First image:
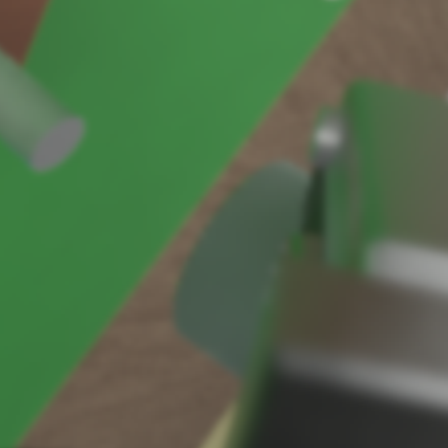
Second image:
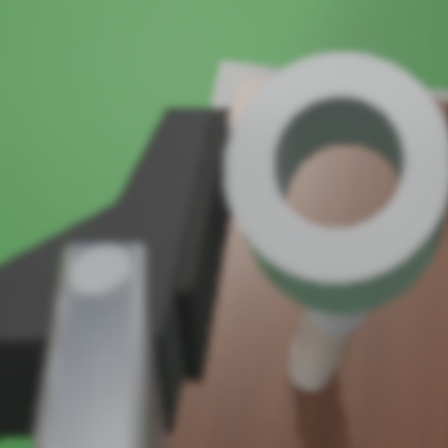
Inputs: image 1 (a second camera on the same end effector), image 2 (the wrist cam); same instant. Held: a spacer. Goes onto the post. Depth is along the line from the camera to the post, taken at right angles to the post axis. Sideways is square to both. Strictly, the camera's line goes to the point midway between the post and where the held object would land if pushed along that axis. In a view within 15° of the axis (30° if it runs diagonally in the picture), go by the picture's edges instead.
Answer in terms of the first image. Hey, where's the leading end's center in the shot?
(237, 245)

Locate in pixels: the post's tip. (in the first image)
(58, 144)

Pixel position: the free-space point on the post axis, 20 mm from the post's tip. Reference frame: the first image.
(177, 248)

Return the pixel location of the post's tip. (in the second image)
(338, 300)

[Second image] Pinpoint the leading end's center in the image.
(345, 204)

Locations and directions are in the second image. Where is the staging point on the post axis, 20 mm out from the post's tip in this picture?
(355, 260)

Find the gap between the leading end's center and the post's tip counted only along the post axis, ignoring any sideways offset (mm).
24.7 mm

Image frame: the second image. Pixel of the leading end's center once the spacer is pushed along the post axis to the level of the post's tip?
(326, 260)

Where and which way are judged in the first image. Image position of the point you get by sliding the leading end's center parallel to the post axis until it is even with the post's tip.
(90, 121)

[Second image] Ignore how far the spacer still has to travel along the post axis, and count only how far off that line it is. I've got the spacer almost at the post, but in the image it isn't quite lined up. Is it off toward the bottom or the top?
top

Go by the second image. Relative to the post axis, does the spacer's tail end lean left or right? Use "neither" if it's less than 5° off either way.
Left

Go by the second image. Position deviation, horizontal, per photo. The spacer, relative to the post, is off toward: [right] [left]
Left

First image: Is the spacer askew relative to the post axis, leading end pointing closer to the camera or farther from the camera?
Farther

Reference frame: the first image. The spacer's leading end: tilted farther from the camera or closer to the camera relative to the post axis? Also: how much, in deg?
Farther, 5.6°
